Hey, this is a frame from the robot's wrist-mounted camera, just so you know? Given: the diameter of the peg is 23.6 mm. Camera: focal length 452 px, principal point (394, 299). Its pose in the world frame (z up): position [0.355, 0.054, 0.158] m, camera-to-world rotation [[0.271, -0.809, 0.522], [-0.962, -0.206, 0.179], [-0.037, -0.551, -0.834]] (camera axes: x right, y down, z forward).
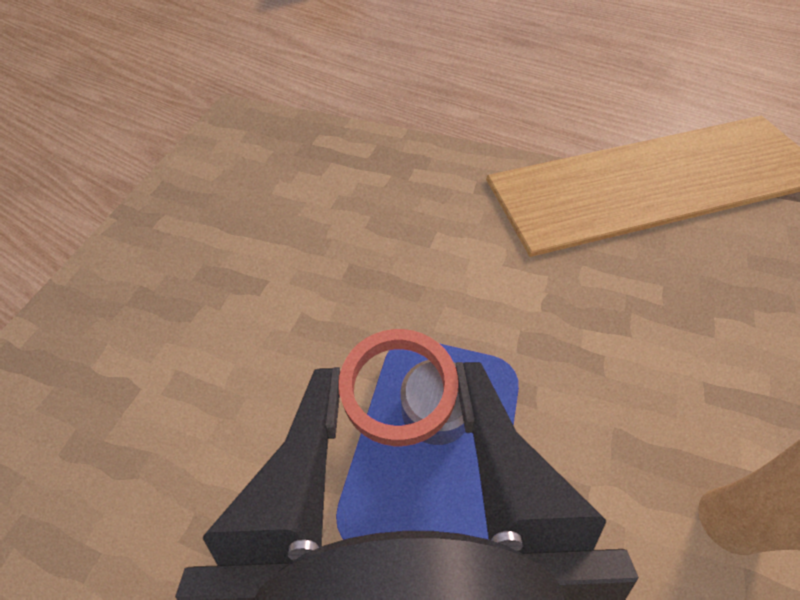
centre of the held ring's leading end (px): (398, 389)
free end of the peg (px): (438, 391)
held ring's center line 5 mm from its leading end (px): (398, 382)
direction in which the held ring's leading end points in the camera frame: [0.03, 0.56, 0.82]
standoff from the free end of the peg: 2.1 mm
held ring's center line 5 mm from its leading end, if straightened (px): (398, 382)
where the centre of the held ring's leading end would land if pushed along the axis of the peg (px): (398, 391)

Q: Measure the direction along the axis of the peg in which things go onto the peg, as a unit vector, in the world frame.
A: [0.00, 0.00, -1.00]

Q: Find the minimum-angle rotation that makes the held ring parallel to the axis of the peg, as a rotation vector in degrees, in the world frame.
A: [0, -1, 0]

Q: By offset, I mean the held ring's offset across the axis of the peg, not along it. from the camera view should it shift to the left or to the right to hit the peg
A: to the right

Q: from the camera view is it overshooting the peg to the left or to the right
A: to the left

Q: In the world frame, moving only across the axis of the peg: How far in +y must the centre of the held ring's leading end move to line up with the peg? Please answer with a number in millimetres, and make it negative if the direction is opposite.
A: -11.8

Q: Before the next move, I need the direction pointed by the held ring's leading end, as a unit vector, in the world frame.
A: [-0.02, 0.00, -1.00]

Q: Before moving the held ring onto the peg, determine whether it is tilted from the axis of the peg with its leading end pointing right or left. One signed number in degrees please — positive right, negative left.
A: -1

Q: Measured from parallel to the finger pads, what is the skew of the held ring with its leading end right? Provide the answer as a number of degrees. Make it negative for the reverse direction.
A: 0
